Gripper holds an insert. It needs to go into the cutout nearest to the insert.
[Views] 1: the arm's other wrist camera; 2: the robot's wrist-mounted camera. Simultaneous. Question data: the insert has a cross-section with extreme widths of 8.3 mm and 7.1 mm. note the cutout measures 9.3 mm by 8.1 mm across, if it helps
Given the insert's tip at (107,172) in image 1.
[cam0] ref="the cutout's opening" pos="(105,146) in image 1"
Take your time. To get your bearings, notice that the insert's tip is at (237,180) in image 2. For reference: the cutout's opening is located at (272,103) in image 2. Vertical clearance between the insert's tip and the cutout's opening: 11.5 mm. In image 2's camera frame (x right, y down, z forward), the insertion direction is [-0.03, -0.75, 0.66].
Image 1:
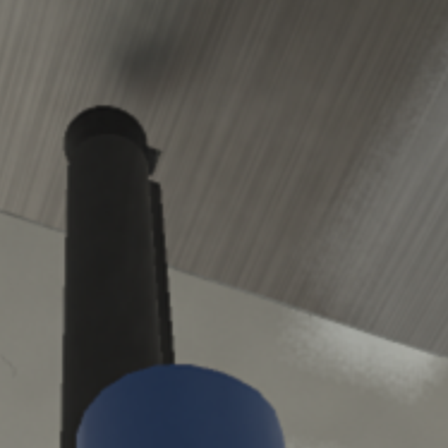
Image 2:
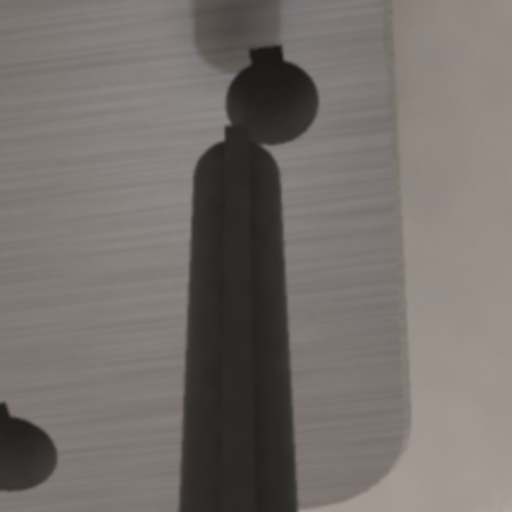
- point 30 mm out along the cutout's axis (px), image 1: (71,315)
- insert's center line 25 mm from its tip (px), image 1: (111,336)
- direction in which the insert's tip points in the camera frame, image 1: [-0.01, -0.68, 0.73]
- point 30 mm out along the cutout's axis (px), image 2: (287,320)
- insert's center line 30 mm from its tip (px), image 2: (237,395)
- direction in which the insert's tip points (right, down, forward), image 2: [-0.01, -0.68, 0.73]
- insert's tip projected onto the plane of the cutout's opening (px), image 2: (234,105)
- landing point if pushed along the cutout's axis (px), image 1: (118,116)

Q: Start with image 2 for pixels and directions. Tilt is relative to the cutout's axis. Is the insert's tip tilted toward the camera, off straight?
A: No.

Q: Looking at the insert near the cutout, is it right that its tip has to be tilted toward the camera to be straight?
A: Yes

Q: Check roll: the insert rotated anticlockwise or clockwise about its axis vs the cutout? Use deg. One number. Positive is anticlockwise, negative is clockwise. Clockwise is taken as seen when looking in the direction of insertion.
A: -7.3

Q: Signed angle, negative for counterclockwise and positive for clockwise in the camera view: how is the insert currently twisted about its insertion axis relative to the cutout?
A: 7.3°

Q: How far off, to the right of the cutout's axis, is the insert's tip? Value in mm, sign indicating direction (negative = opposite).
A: -3

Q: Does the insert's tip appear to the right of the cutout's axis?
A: no

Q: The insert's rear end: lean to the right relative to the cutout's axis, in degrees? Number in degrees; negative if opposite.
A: -0.7

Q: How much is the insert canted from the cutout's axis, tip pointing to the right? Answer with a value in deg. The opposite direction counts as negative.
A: 0.7

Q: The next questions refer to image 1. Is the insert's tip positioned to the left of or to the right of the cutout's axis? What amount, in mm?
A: right, 1 mm

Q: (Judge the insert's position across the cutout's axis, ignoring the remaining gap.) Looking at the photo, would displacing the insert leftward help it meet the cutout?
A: Yes

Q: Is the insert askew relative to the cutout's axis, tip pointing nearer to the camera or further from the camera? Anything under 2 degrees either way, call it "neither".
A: neither
